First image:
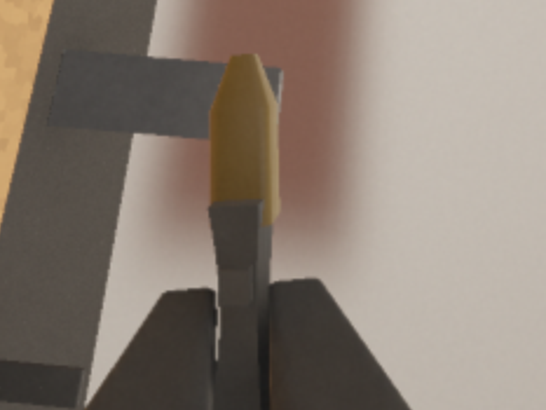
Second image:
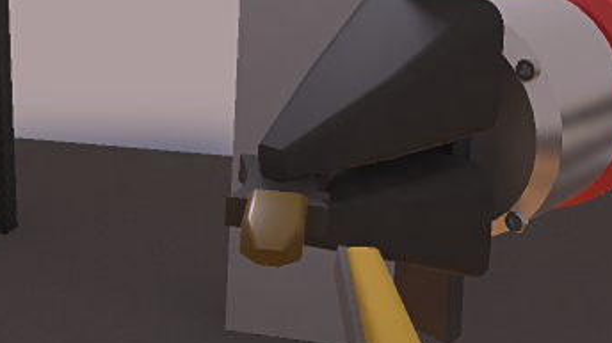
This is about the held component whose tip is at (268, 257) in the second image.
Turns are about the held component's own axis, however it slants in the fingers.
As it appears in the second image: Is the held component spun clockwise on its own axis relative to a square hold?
yes
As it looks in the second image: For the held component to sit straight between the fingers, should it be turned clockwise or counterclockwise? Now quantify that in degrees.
7.7° counterclockwise
